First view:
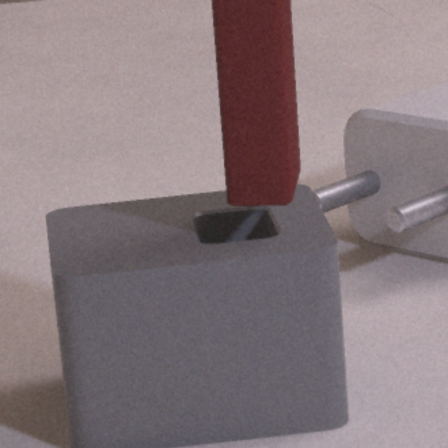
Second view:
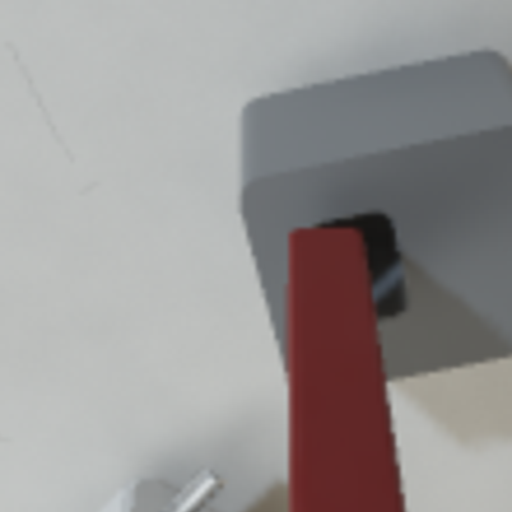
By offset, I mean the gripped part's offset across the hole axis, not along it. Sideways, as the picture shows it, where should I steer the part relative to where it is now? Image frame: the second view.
Further right

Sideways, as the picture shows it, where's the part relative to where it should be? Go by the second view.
Too far left

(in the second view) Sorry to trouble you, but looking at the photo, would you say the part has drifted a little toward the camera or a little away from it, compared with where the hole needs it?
toward

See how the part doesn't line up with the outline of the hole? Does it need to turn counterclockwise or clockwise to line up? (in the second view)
counterclockwise

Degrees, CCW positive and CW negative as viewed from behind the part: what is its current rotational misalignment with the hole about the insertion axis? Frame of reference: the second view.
-14.1°

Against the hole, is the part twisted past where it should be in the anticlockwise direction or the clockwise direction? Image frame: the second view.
clockwise

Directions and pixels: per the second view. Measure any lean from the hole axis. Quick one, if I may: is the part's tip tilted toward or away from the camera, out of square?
Away

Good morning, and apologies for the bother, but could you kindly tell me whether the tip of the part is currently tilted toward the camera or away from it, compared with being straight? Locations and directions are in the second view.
Away

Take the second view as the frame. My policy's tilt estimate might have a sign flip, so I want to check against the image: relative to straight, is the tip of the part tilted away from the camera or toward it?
The tip is tilted away from the camera.
